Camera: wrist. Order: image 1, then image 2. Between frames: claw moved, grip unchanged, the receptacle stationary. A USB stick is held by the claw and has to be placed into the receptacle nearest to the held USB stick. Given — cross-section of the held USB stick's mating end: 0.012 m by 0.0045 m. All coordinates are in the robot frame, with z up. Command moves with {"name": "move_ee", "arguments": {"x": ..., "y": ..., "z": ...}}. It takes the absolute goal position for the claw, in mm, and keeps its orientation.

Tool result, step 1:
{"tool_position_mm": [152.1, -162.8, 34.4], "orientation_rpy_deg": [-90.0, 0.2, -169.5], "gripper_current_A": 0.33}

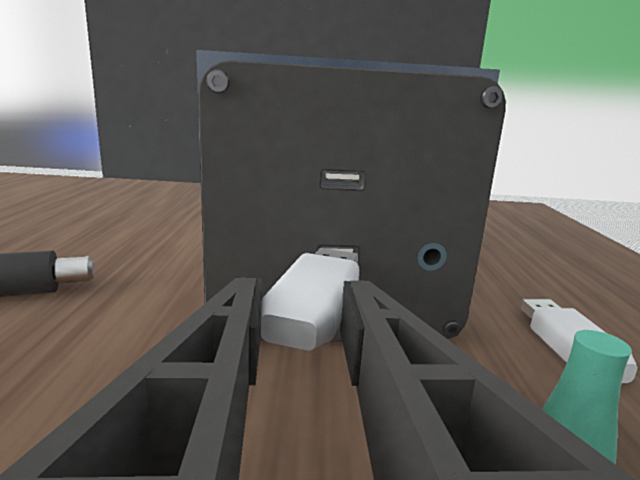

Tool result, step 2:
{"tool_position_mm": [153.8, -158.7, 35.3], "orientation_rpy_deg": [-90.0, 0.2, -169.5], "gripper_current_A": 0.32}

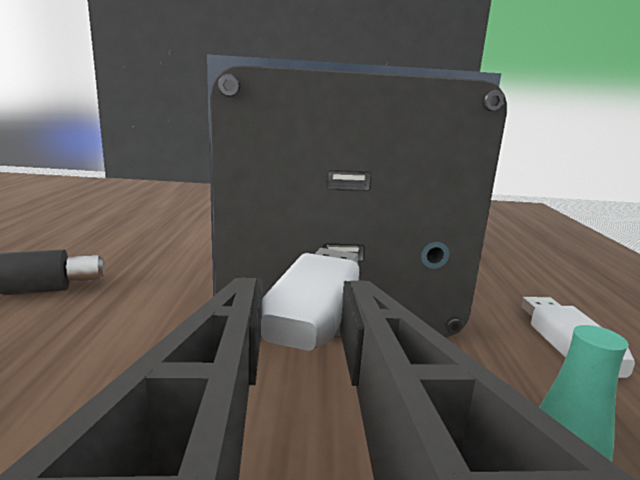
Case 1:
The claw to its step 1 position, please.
{"name": "move_ee", "arguments": {"x": 152.1, "y": -162.8, "z": 34.4}}
